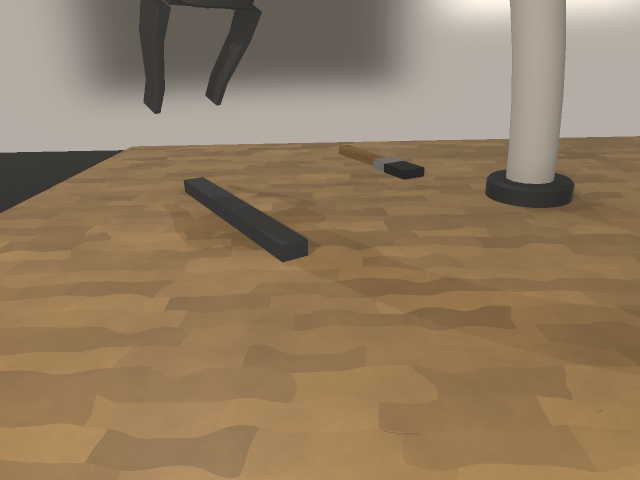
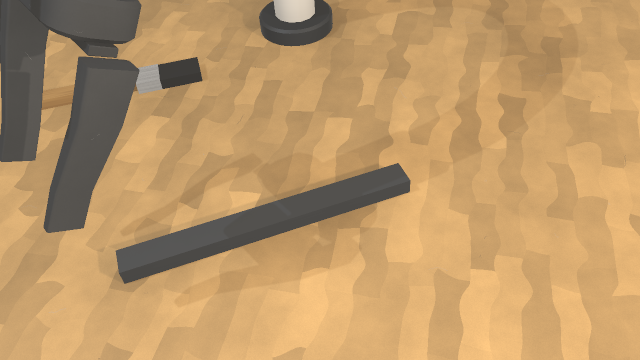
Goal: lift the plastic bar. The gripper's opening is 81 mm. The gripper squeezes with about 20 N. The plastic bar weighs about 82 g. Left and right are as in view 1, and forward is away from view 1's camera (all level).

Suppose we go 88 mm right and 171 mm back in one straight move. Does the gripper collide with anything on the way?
No.
